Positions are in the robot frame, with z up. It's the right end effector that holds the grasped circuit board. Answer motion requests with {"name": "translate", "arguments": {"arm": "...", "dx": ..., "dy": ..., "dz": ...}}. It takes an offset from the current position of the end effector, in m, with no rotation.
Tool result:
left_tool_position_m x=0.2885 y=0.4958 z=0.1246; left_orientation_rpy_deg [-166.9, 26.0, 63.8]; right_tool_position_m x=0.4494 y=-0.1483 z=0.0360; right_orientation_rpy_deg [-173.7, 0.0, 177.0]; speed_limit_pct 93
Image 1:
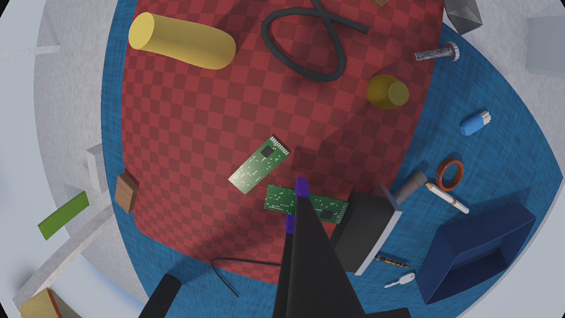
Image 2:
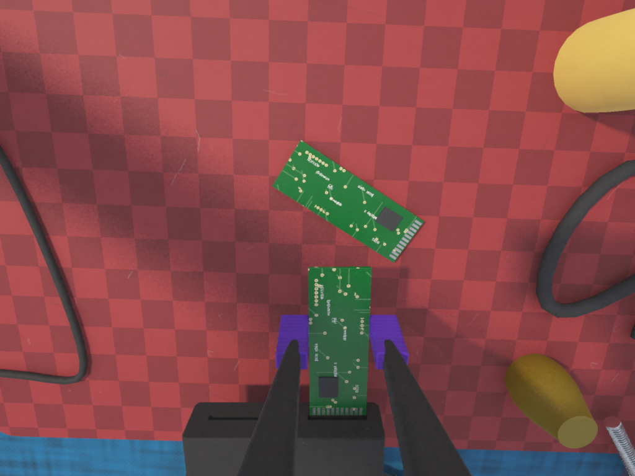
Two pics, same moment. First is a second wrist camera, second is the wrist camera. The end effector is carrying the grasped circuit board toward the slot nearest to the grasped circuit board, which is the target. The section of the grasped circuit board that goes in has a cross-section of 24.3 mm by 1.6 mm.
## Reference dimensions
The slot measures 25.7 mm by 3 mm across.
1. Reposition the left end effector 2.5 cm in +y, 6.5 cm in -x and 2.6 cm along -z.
{"name": "translate", "arguments": {"arm": "left", "dx": -0.0650, "dy": 0.0250, "dz": -0.0260}}
